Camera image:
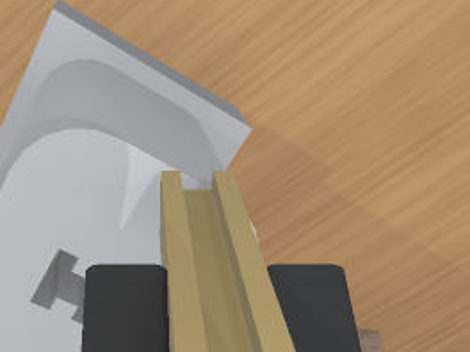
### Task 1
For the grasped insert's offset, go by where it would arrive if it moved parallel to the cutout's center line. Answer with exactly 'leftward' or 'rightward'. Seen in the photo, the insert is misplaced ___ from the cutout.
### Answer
rightward
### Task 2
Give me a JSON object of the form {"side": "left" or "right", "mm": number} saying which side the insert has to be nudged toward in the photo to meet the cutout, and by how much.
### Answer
{"side": "left", "mm": 17.4}
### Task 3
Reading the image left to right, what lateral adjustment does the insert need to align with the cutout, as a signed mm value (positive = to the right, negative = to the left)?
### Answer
-17.4 mm
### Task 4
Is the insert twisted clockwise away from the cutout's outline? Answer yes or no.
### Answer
No
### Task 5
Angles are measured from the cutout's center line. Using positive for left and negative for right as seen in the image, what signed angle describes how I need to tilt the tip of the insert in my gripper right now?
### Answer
3.4°
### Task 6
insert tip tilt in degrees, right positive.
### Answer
3.4
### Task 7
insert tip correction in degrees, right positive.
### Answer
-3.4
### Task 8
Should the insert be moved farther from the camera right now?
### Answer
Yes
